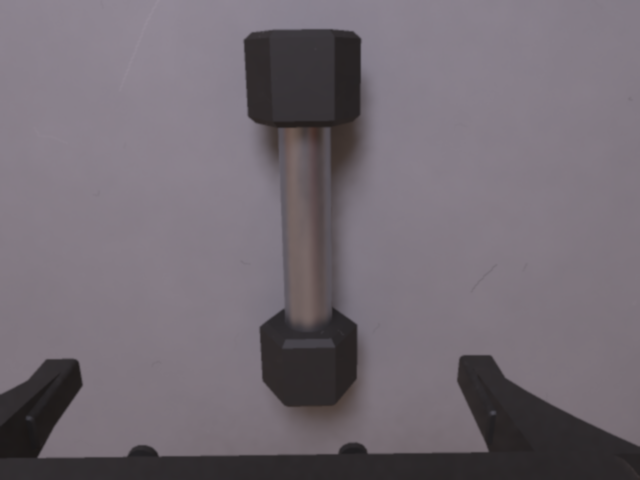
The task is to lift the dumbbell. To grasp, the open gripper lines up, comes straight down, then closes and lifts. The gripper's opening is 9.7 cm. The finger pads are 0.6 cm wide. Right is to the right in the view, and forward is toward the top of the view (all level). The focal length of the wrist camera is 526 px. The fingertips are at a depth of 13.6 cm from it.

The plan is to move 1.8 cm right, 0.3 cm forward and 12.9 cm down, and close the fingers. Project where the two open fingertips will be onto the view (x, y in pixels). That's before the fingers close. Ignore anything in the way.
(225, 217) and (423, 217)

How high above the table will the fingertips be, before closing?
1.7 cm

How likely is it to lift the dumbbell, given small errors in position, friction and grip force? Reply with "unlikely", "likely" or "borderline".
likely

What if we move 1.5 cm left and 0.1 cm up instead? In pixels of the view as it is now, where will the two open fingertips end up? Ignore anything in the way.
(19, 376) and (400, 372)

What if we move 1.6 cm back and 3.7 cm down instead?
(133, 350) and (424, 348)

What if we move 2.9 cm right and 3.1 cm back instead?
(205, 469) and (552, 464)

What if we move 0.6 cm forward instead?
(78, 350) and (459, 347)

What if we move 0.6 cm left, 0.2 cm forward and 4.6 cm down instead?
(118, 291) and (404, 289)

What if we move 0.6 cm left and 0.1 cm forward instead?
(58, 370) and (435, 366)

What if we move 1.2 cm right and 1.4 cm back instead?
(134, 419) and (496, 415)
